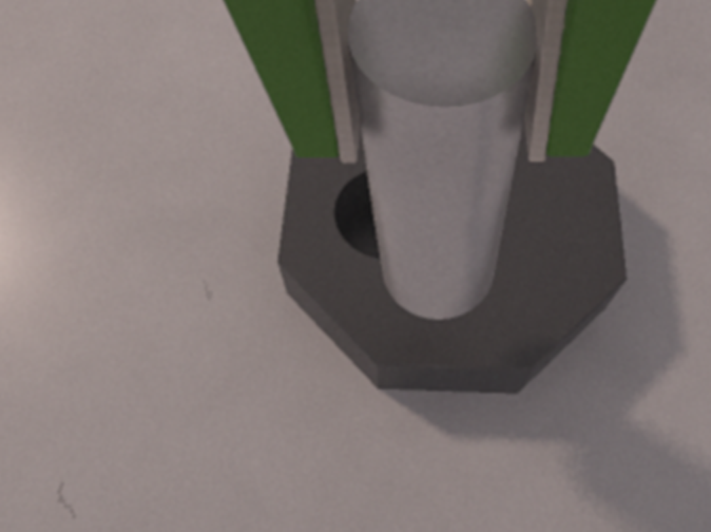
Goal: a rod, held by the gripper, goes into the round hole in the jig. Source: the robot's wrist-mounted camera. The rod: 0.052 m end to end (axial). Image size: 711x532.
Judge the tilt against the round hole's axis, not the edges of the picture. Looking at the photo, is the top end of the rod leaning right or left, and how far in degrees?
Left, 4°

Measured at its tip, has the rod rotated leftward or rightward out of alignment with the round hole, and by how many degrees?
Rightward, 4°

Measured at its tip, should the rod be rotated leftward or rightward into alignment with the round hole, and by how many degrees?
Leftward, 4°

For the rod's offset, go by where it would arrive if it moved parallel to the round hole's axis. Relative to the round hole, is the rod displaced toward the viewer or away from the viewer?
Toward the viewer

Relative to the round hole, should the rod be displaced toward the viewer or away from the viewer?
Away from the viewer

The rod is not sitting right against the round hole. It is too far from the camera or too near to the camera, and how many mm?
Too near to the camera, by 22 mm.

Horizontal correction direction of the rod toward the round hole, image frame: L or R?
L

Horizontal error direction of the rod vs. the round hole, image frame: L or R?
R

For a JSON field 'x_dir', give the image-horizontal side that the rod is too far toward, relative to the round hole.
right
